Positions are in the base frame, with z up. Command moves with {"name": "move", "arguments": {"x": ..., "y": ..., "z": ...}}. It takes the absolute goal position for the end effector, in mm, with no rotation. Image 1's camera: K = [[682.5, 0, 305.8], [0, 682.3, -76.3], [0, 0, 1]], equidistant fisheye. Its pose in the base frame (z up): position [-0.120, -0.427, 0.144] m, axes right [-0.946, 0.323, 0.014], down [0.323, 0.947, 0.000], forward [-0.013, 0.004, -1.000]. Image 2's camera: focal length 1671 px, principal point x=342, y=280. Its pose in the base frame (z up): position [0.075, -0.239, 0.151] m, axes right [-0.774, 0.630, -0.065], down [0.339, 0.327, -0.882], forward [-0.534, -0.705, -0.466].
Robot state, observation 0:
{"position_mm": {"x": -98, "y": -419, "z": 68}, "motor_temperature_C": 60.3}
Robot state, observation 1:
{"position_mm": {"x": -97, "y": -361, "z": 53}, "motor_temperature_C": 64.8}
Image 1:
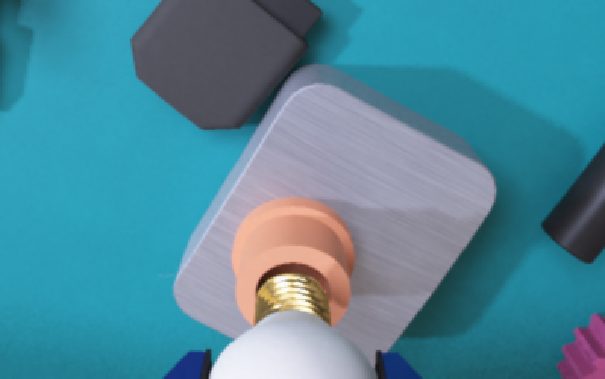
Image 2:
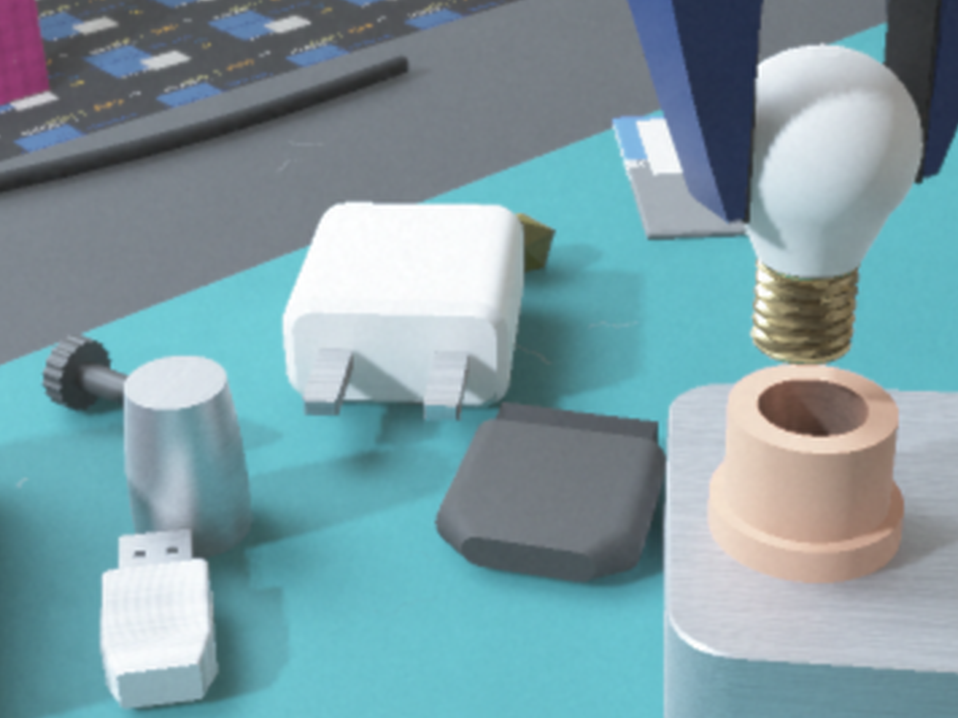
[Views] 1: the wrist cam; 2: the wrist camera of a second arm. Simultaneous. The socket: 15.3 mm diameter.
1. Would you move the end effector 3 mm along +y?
{"name": "move", "arguments": {"x": -97, "y": -358, "z": 53}}
